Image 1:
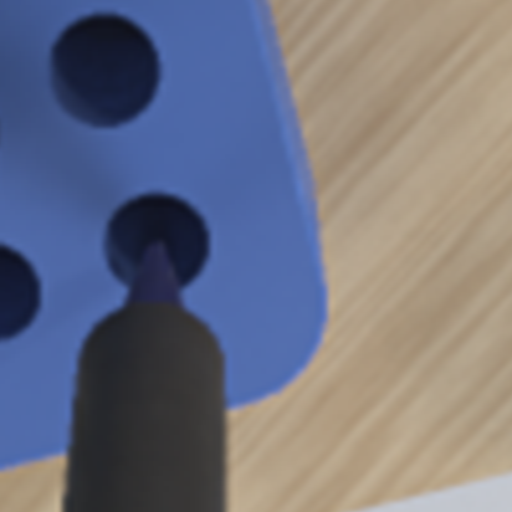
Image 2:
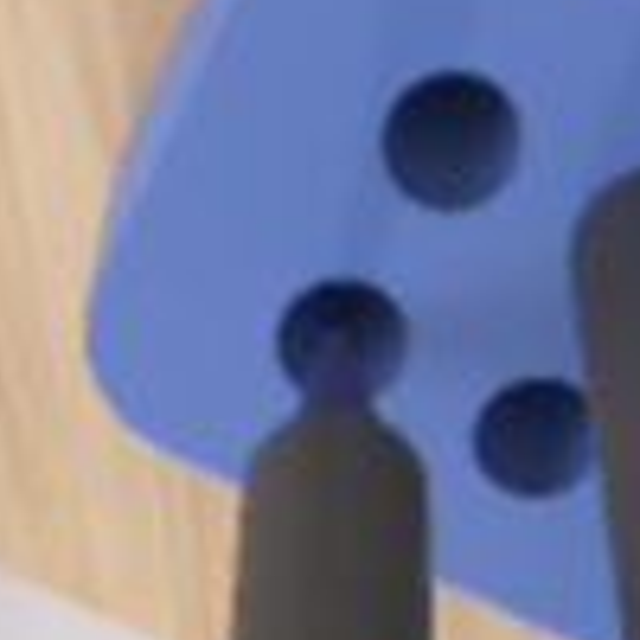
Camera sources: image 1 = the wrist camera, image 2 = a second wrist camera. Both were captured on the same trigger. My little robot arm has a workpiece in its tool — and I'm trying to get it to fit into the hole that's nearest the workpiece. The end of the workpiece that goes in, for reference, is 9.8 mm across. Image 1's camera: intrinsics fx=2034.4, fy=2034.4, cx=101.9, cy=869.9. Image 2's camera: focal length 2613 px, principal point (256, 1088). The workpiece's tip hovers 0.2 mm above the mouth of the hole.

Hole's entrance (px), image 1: (156, 245)
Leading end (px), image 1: (156, 251)
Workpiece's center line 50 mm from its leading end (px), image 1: (146, 487)
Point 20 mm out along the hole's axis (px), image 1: (153, 328)
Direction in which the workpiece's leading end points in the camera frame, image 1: [0.04, -0.64, 0.77]
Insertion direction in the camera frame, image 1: [0.03, -0.64, 0.77]
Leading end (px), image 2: (337, 339)
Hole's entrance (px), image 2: (342, 343)
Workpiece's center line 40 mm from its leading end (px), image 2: (333, 575)
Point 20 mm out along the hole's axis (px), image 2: (340, 452)
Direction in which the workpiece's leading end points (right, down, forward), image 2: [0.03, -0.63, 0.77]
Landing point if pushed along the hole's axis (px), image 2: (337, 338)
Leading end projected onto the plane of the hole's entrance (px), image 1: (156, 250)

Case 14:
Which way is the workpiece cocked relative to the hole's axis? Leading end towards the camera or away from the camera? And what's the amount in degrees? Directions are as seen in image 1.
0 degrees

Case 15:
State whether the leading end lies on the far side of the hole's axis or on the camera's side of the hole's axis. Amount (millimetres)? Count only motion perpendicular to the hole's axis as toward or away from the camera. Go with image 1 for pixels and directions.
Far side, 0.6 mm

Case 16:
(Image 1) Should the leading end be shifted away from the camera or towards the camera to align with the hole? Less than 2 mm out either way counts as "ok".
ok
